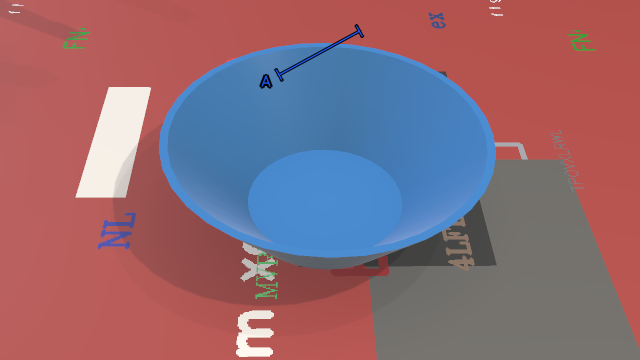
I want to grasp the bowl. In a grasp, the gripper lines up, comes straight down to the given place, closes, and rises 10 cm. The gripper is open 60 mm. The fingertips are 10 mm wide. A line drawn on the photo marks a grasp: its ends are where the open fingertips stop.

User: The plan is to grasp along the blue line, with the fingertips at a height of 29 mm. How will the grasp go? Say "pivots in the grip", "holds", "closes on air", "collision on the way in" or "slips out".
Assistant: collision on the way in

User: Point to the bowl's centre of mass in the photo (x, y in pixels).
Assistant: [326, 176]
